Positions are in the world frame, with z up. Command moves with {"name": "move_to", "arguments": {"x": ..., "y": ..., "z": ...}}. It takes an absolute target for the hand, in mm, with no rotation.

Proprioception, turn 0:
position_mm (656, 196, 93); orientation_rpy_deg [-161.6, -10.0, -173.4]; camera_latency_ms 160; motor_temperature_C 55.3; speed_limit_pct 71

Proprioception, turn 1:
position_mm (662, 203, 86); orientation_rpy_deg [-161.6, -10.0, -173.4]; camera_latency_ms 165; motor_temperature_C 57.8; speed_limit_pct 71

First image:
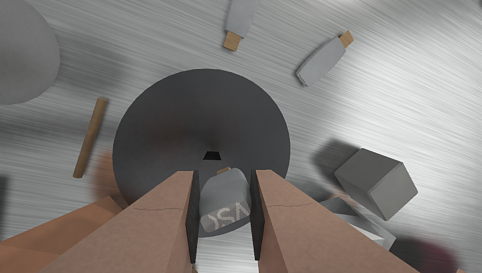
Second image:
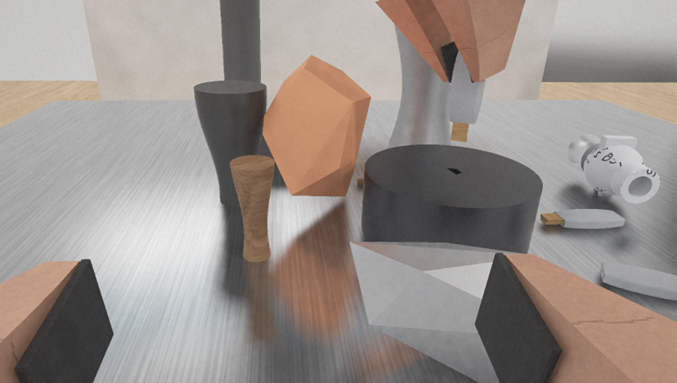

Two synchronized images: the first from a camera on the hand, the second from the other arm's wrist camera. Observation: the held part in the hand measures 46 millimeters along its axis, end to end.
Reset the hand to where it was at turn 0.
{"name": "move_to", "arguments": {"x": 656, "y": 196, "z": 93}}
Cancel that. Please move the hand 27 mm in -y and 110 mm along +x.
{"name": "move_to", "arguments": {"x": 772, "y": 176, "z": 86}}
